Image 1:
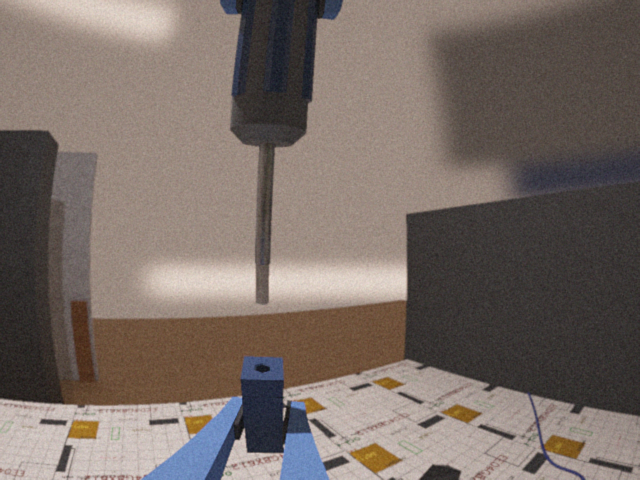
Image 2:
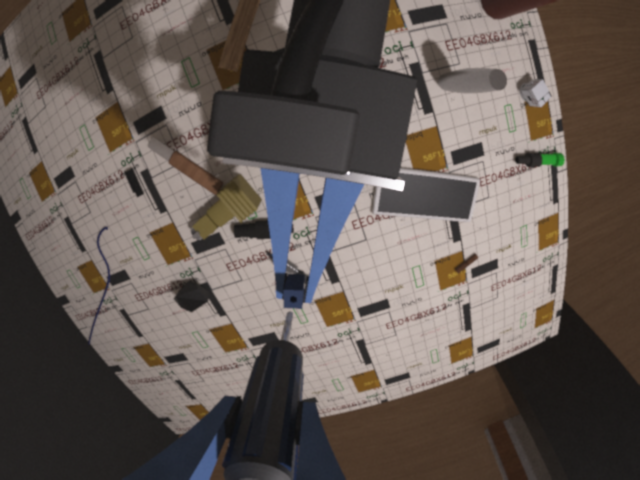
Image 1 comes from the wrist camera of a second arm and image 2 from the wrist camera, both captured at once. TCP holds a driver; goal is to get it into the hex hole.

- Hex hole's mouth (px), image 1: (262, 367)
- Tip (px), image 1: (262, 302)
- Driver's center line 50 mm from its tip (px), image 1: (271, 92)
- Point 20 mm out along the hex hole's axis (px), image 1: (262, 297)
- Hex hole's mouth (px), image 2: (292, 299)
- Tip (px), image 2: (290, 314)
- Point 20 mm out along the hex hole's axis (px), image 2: (289, 315)
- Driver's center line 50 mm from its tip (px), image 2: (278, 371)
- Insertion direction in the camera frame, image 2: [0.00, -0.21, 0.98]
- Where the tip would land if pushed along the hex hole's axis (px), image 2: (292, 299)
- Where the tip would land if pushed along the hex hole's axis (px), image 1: (262, 367)
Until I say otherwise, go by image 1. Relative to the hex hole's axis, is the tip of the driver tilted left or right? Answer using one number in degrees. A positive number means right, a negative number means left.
0
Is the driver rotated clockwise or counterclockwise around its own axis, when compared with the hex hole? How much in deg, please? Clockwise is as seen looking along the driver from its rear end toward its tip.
Can't tell exactly from this view: probably between 6 degrees clockwise and 26 degrees counterclockwise. A closer look or another angle would help.
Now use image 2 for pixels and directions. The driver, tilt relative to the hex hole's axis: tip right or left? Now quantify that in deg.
0 degrees
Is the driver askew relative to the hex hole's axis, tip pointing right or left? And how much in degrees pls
0 degrees
